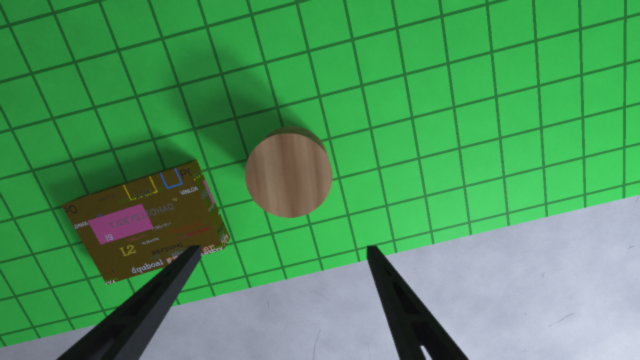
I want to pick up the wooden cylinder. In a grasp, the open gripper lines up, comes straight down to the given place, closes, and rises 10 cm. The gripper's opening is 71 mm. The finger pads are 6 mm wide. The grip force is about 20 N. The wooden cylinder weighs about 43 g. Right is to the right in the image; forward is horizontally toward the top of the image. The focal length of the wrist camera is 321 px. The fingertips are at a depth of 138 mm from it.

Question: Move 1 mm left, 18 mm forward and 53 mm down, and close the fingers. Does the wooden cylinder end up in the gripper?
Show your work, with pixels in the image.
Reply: Open fingertips: [225, 177] and [349, 178]
Their height above the table: 33 mm
Way in: clear.
The fingers overlap it by 6 mm from their tips.
Width at the pads: 47 mm
Once gripped, the pads press on it head-on.
Weight: about 43 g
Center of mass: [290, 169], 3 mm horizontally from the middle of where it's gripped
The pads can hold that.
Answer: Yes
